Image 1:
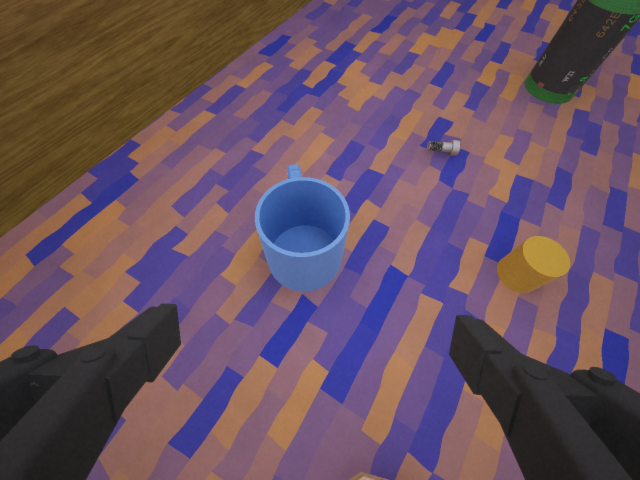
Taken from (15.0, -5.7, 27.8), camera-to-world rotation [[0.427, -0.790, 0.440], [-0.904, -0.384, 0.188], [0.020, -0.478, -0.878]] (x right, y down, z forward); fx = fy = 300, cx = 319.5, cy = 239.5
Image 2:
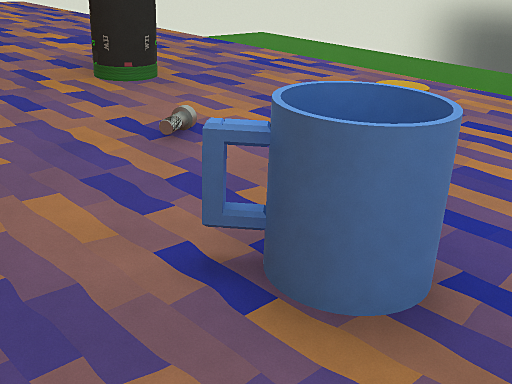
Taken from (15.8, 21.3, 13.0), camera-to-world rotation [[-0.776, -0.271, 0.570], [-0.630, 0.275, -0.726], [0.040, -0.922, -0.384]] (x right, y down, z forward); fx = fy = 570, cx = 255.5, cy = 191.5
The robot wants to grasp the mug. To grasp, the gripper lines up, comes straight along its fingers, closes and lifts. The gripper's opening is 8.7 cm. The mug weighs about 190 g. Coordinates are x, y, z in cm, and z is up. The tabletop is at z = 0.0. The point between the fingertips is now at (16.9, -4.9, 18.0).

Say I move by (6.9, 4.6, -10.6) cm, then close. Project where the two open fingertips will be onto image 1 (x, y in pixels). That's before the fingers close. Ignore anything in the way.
(242, 246) and (357, 251)

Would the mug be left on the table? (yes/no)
yes

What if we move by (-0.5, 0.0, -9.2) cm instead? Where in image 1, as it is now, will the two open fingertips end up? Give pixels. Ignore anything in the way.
(236, 368) and (385, 373)

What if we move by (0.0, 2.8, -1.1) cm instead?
(129, 298) and (365, 307)

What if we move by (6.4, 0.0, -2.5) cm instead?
(283, 216) and (461, 223)

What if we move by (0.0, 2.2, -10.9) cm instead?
(217, 348) and (351, 353)

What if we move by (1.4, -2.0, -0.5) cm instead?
(259, 315) and (514, 324)

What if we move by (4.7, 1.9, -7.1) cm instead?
(248, 266) and (390, 272)
